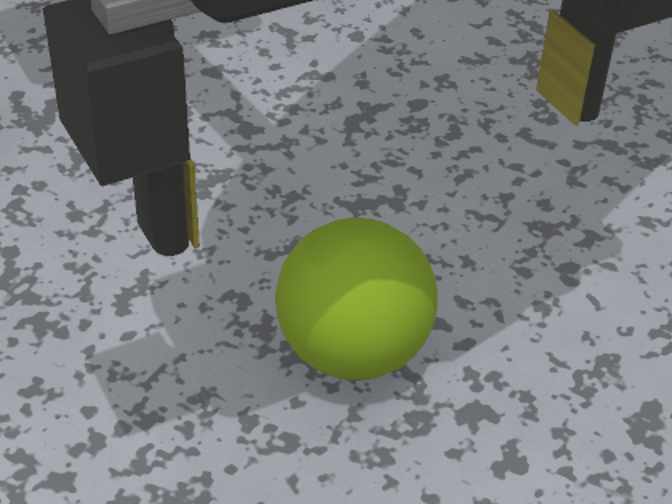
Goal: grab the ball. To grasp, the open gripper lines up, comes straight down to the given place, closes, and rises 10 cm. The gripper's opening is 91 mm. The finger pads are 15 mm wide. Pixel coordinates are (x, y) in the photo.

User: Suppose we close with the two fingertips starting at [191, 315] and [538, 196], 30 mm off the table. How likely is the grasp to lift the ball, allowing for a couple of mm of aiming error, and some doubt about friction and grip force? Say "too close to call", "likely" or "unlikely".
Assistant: too close to call
